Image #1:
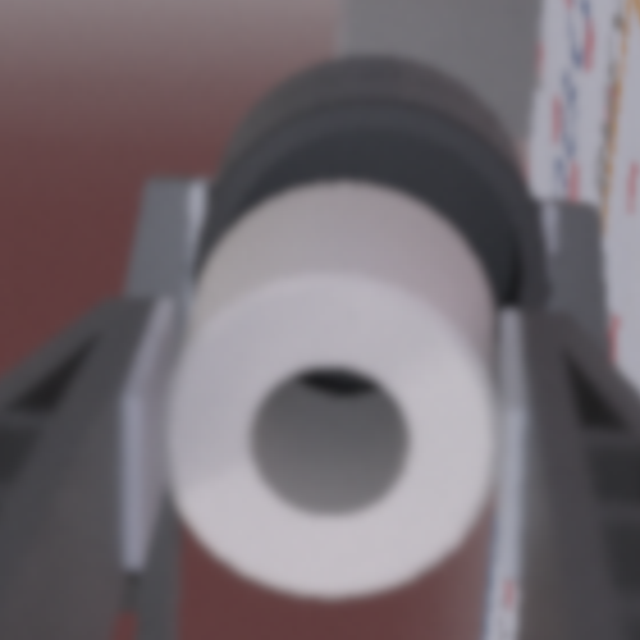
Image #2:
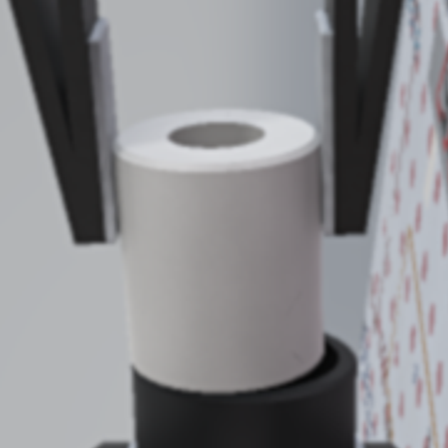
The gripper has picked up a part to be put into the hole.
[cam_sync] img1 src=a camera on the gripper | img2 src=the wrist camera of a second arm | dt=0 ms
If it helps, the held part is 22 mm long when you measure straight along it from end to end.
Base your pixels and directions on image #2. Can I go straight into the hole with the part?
No. Tilt the part's tail end 4° away from the camera, pivoting on its leading end. Move the part 2 mm right and 3 mm away from the camera. Then push it straight in.
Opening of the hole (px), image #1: (372, 277)
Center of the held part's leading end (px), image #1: (343, 329)
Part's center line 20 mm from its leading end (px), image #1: (331, 428)
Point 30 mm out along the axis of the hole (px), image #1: (373, 389)
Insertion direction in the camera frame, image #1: [-0.03, -0.26, 0.97]
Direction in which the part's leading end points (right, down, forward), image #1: [0.00, -0.32, 0.95]
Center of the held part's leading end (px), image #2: (227, 350)
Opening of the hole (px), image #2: (244, 356)
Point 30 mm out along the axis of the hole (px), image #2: (240, 66)
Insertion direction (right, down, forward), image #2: [0.00, 0.91, 0.42]
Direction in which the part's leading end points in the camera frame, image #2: [0.02, 0.87, 0.48]
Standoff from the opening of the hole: 2 mm
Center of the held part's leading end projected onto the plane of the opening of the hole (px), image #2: (227, 367)
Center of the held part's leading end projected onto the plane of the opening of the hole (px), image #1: (343, 323)

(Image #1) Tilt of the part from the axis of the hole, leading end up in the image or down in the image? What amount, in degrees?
Up, 4°

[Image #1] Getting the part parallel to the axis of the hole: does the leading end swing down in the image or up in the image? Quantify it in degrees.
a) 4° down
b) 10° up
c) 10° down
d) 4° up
a

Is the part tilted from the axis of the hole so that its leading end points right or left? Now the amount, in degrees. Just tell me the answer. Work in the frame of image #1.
Right, 2°

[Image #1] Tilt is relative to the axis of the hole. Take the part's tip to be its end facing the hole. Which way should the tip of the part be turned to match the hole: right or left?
Left
